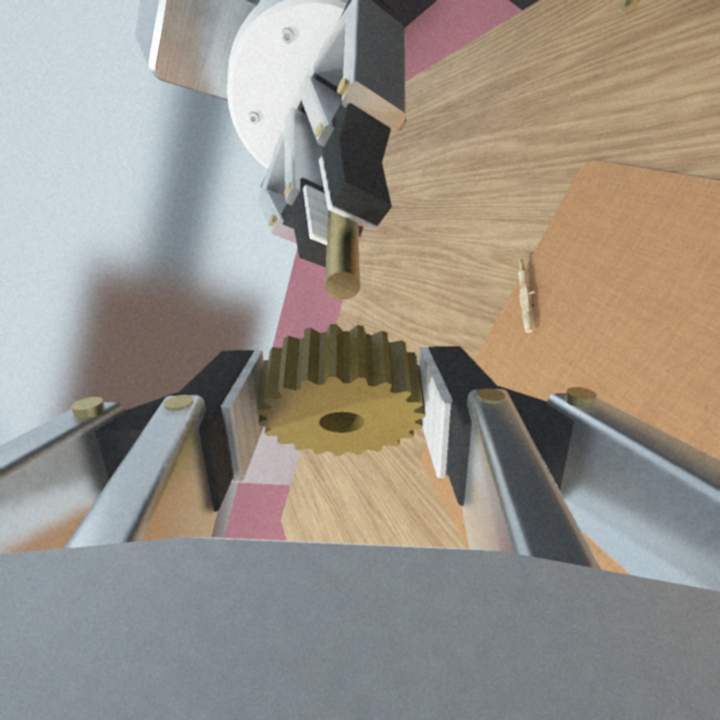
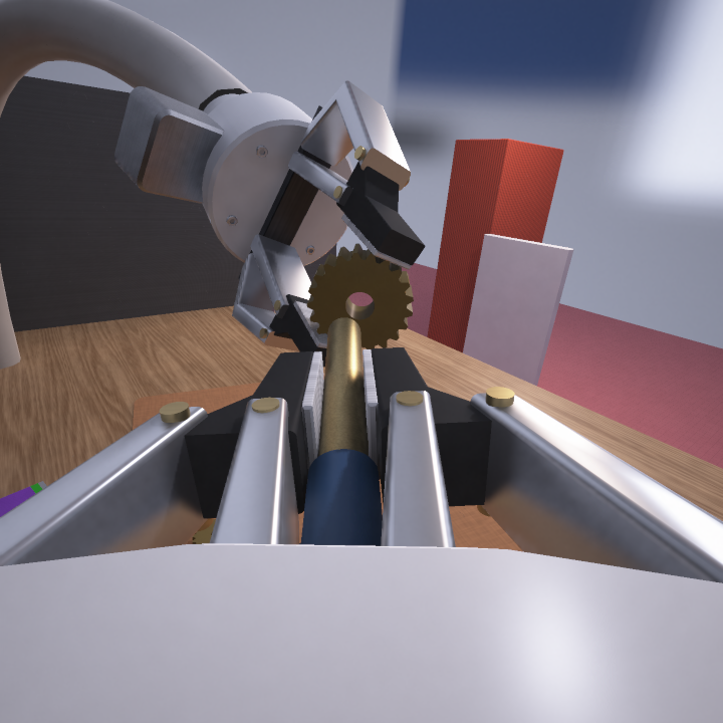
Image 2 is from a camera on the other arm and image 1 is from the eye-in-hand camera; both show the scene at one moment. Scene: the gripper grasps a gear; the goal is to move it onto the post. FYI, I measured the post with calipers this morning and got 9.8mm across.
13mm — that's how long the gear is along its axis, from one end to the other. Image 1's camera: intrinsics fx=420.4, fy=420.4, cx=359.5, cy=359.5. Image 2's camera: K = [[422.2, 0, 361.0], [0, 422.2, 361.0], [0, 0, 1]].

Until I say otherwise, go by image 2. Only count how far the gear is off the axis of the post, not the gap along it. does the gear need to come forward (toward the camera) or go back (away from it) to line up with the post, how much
forward, 3.0 mm
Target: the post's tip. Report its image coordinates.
(344, 332)
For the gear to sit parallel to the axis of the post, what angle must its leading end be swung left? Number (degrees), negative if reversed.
-4.3
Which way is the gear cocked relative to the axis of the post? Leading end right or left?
left
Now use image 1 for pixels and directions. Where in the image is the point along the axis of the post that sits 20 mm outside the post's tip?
(342, 339)
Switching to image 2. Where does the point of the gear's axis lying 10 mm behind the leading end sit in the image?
(361, 296)
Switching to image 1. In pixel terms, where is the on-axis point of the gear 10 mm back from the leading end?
(341, 410)
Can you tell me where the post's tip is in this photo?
(342, 286)
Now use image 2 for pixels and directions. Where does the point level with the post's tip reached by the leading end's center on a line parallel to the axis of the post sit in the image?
(362, 340)
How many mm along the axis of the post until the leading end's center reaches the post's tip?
26.0 mm
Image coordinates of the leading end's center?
(360, 306)
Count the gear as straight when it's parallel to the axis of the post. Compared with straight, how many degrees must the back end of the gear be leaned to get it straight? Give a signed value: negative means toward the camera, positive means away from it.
-2.5°
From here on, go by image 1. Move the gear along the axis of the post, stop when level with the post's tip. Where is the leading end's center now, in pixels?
(342, 303)
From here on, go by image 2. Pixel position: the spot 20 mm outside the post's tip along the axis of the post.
(344, 305)
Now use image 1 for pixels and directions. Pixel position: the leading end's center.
(342, 374)
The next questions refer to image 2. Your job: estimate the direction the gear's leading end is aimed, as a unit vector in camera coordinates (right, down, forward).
[-0.04, 0.48, -0.88]
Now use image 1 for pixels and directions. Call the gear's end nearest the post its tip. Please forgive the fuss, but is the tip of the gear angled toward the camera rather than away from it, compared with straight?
Yes
